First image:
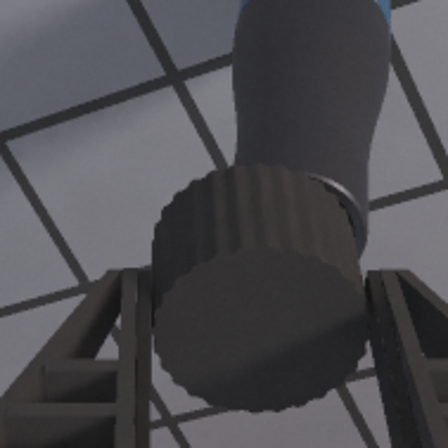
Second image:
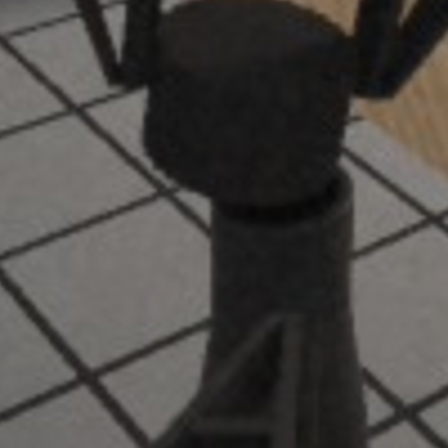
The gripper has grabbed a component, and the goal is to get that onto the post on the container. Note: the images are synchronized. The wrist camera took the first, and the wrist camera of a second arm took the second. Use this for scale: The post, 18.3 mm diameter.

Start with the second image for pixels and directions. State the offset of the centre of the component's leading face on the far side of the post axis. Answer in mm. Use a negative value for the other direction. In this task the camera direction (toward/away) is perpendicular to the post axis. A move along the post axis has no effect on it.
1
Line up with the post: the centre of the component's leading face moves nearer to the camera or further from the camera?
nearer
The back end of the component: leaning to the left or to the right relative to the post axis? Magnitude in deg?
right, 9°
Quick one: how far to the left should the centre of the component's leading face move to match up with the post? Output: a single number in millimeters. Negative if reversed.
-5
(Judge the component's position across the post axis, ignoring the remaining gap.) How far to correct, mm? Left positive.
-5 mm
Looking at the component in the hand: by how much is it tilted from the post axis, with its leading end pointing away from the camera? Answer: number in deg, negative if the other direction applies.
-1
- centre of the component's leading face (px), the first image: (252, 245)
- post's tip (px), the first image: (295, 231)
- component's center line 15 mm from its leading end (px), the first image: (261, 331)
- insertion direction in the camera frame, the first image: [0.16, -0.46, 0.88]
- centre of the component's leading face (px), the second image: (240, 147)
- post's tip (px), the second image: (282, 186)
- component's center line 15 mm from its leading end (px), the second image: (258, 43)
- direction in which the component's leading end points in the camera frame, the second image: [-0.18, 0.88, 0.43]
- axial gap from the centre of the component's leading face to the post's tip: 5 mm
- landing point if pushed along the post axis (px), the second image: (240, 183)
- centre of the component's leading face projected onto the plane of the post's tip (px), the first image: (255, 218)
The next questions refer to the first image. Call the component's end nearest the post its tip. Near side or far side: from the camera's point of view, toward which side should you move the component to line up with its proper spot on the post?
Far side
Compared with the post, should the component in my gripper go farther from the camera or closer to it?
It should go farther from the camera.
